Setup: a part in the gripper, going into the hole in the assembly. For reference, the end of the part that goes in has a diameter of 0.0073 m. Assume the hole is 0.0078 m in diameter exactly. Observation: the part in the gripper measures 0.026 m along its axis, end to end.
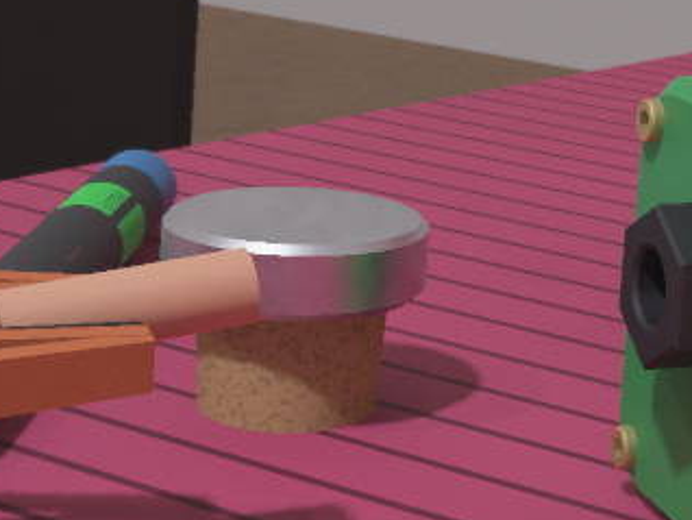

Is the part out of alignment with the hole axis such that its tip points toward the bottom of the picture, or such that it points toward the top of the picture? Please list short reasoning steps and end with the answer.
Tip at [248, 284]
20 mm back along its center line: [31, 325]
If it were straight, that would be at [28, 293]
The difference has a component of 31.9 px toward the bottom of the picture
At about 11.04 px/mm, that's 31.9 / 11.04 = 2.9 mm
Its tail end leans asin(2.9 / 20) = 8° that way, so its tip points toward the top of the picture
=> Up
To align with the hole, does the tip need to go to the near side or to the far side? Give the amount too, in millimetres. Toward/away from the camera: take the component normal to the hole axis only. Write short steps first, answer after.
Tip at [248, 284], hole at [648, 287]
Gap along the axis ≈ 37.9 mm
Pushed straight in, it lands at [615, 270]
Its miss has a component of 32.1 px to the far side
Scale that way ≈ 3.77 px/mm
Offset = 32.1 / 3.77 = 8.5 mm
=> 8.5 mm to the near side
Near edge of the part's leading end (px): [258, 284]
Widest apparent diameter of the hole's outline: 78 px
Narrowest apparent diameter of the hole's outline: 30 px
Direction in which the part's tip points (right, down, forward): [0.86, -0.12, 0.49]
